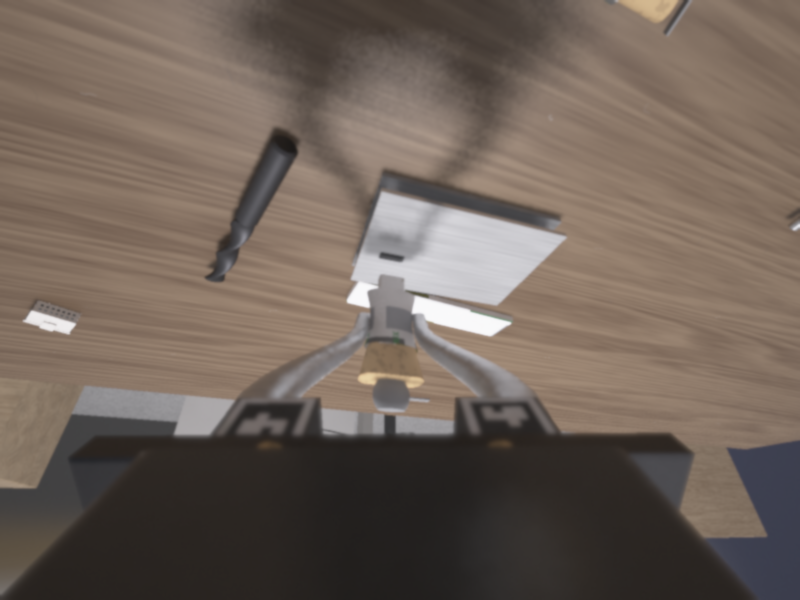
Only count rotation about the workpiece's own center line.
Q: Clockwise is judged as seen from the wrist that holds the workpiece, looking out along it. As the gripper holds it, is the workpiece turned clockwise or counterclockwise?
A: Clockwise

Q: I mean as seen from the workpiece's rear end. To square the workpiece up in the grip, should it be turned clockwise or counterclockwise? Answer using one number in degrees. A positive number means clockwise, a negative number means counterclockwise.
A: -17

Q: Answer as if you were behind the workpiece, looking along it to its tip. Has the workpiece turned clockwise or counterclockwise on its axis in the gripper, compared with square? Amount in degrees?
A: 17° clockwise
